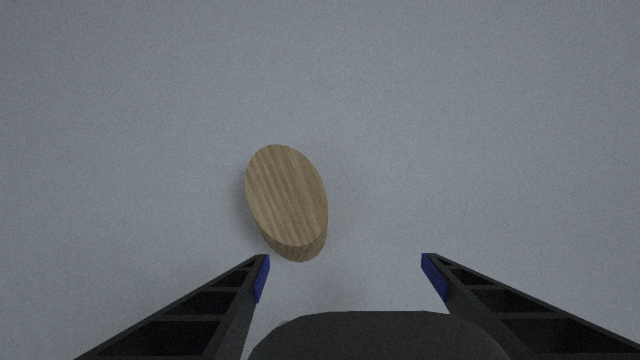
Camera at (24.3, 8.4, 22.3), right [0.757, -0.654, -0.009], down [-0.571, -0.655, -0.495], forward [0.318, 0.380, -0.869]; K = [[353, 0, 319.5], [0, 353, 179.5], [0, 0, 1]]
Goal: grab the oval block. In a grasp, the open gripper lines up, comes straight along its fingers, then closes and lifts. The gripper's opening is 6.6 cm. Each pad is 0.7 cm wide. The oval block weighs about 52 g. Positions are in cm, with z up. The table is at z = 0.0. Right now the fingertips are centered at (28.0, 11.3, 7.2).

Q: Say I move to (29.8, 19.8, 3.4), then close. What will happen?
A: The fingers miss it, and close on air.
